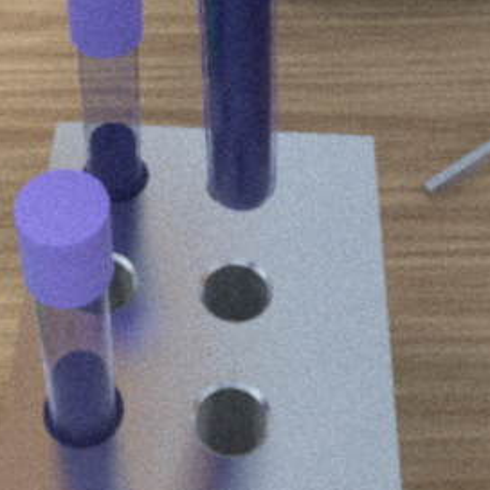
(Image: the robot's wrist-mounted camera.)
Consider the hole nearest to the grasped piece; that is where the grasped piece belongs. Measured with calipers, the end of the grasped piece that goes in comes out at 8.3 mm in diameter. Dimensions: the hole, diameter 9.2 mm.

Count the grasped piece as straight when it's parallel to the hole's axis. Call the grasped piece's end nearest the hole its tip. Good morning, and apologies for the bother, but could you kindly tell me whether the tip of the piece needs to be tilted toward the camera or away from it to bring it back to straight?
Toward
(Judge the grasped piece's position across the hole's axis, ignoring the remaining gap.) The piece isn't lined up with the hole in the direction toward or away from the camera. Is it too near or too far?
Too near
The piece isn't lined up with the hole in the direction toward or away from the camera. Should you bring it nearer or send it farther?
Farther
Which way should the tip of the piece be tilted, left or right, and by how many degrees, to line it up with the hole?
Left, 2.6 degrees
